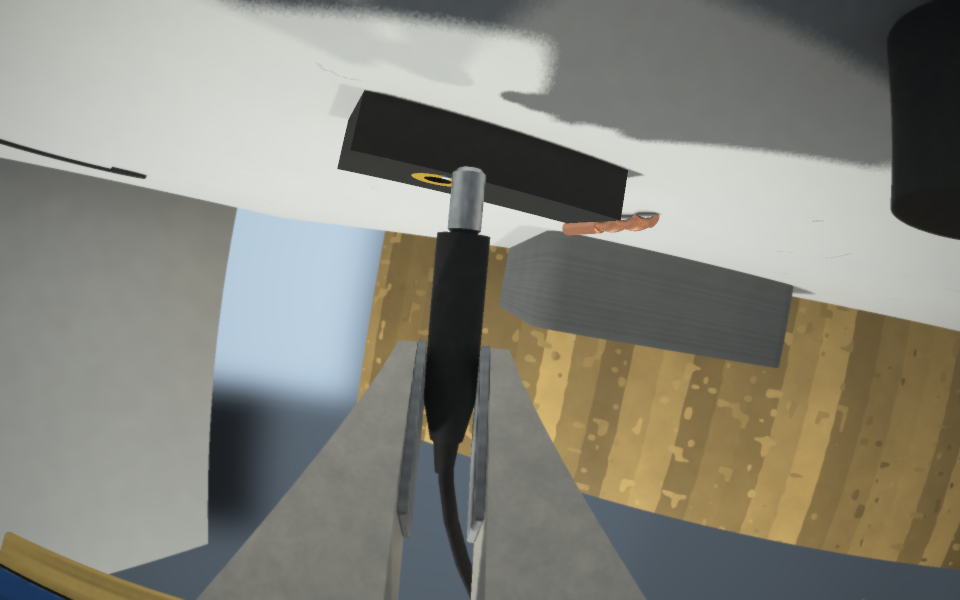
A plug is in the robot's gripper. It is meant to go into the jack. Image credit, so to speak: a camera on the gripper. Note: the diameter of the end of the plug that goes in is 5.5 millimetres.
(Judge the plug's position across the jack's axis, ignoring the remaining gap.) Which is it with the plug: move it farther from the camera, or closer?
Move it farther from the camera, 26 mm.
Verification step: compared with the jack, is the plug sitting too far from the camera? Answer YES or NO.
NO
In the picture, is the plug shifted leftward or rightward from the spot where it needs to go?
It's shifted rightward.
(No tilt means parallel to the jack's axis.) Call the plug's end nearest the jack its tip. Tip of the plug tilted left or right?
Left
